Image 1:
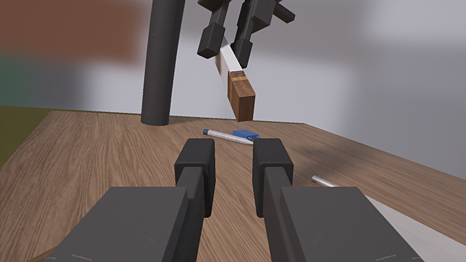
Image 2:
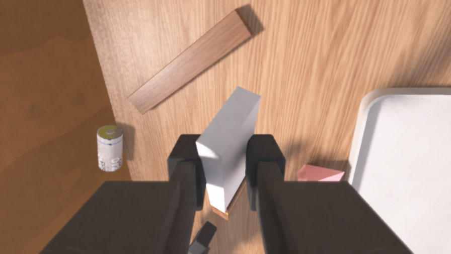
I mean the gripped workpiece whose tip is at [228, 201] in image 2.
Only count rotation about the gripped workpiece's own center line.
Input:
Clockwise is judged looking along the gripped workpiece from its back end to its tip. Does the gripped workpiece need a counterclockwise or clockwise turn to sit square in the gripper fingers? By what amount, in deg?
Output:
31° counterclockwise
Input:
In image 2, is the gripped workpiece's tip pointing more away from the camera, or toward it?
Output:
Away
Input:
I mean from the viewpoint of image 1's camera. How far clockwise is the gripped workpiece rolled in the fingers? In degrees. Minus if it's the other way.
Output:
-31
